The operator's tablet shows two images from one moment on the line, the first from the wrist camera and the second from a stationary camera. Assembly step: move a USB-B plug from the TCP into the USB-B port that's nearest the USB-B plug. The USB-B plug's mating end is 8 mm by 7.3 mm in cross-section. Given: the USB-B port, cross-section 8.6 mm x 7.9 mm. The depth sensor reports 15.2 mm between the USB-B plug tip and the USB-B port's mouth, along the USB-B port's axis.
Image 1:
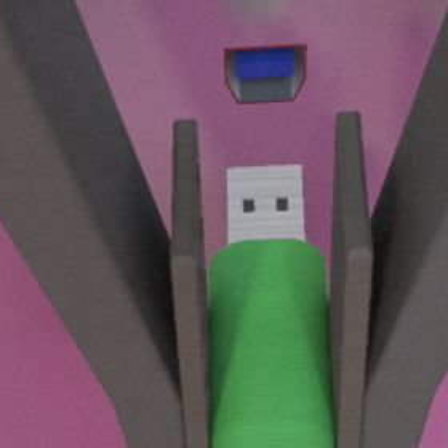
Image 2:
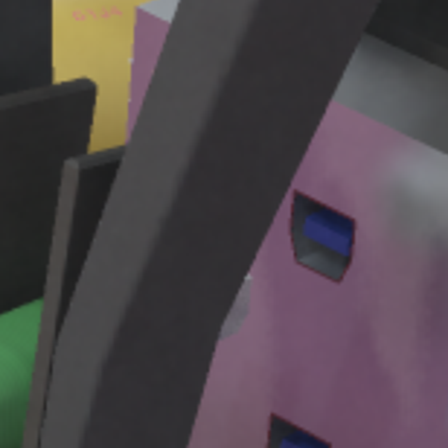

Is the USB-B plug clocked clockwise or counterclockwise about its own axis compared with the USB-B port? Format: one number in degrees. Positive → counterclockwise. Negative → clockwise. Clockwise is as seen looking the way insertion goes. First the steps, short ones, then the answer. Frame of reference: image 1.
Across its leading end, its midline runs from [228, 189] to [300, 186]
Matched to the USB-B port, that would run from [228, 189] to [300, 186]
So it's rolled about 0°
Answer: 0
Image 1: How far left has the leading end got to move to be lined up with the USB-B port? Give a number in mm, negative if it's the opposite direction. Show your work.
Leading end at [264, 187], USB-B port at [265, 74]
Gap along the axis ≈ 15.2 mm
Pushed straight in, it lands at [261, 86]
Its miss has a component of 4.7 px left
Scale that way ≈ 8.75 px/mm
Offset = 4.7 / 8.75 = 0.5 mm
Answer: -0.5
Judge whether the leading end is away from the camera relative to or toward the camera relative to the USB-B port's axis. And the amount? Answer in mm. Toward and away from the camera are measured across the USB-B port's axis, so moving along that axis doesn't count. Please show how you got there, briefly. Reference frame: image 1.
Image 1: leading end at [264, 187], USB-B port at [265, 74]
Image 2: leading end at [223, 291], USB-B port at [321, 238]
Let g be the gap along the axis, d the offset away from image 1's camera, and s the offset to the right in image 1
s ≈ -0.5 mm
In image 1 it looks 11.8 mm out along the axis: 0.7 g + 0.72 d = 11.8
In image 2 it looks 1.0 mm across the axis (down is positive): 0.78 d + 0.63 s = 1.0
Solving: g = 15.1 mm, d = 1.7 mm
Answer: 1.7 mm away
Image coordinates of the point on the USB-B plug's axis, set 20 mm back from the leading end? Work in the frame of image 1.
[268, 334]
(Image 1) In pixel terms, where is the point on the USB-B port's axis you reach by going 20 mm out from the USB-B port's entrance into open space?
[270, 210]
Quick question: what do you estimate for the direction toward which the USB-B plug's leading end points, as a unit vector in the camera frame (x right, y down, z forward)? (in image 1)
[0.01, -0.89, 0.46]
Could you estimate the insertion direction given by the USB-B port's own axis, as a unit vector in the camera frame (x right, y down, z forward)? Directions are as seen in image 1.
[0.01, -0.89, 0.46]
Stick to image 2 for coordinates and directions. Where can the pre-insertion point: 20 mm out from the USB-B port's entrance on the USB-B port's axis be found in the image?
[197, 293]
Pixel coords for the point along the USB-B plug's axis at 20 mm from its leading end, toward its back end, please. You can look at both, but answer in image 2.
[93, 349]
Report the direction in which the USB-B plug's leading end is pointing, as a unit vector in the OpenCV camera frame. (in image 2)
[0.64, -0.37, 0.67]
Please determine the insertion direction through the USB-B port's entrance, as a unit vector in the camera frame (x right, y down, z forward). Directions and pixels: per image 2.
[0.64, -0.37, 0.67]
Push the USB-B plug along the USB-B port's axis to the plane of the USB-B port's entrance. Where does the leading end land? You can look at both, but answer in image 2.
[316, 250]
